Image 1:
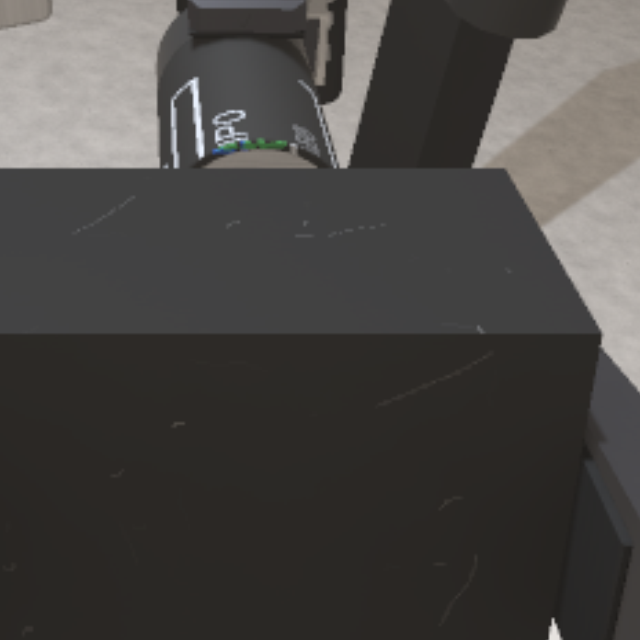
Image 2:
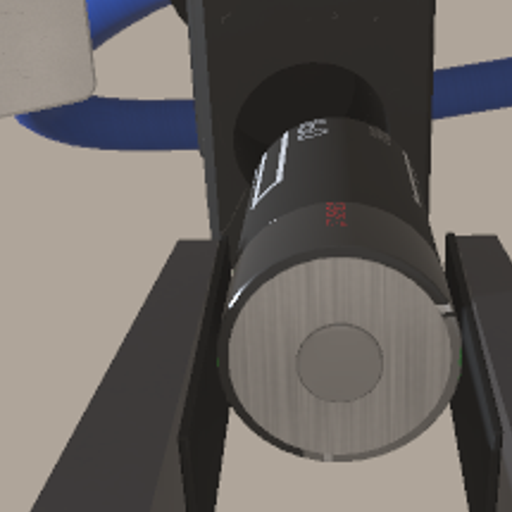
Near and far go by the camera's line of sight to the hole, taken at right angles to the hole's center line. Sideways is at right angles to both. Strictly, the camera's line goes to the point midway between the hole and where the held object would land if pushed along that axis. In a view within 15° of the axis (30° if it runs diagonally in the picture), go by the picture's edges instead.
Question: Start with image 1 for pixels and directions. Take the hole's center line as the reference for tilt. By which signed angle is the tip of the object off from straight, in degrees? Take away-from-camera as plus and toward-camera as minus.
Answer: +9°
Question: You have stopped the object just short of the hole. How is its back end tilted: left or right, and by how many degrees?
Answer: Left, 4°
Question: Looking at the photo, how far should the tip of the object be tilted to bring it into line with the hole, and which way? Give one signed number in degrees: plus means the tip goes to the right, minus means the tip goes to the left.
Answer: -4°
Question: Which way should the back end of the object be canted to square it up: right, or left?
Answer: It should be canted right.
